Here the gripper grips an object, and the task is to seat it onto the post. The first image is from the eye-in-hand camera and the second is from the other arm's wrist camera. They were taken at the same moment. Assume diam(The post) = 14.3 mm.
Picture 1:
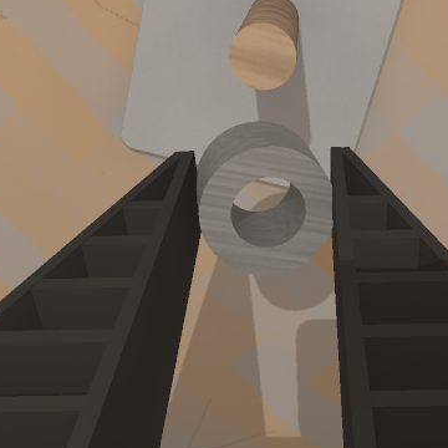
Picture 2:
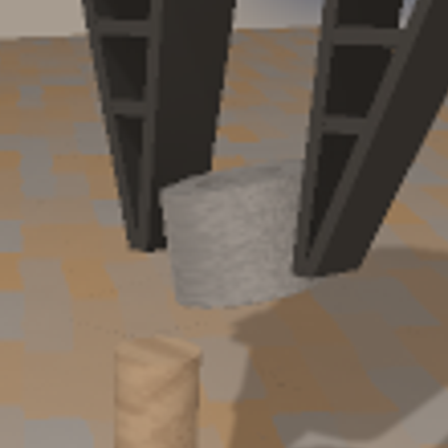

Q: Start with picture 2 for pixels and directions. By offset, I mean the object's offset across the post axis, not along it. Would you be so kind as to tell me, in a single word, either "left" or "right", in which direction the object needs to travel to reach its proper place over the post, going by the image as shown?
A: left
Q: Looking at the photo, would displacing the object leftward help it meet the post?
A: Yes
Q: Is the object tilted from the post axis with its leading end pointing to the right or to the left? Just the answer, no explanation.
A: right
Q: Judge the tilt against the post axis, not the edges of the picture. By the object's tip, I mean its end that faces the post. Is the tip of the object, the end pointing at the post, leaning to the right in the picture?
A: Yes
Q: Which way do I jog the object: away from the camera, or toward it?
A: toward
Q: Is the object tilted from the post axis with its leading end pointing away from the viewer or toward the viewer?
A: toward
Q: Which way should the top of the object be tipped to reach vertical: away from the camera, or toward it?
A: toward
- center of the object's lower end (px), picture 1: (257, 180)
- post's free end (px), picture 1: (262, 57)
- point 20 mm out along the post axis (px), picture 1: (256, 79)
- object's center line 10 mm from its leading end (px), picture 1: (263, 196)
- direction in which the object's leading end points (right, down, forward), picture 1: [-0.16, -0.34, 0.92]
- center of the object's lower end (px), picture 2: (251, 287)
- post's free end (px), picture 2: (157, 350)
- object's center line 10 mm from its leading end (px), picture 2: (244, 229)
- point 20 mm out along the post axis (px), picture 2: (161, 226)
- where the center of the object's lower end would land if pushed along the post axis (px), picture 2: (249, 312)
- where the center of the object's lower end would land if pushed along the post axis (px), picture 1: (258, 173)
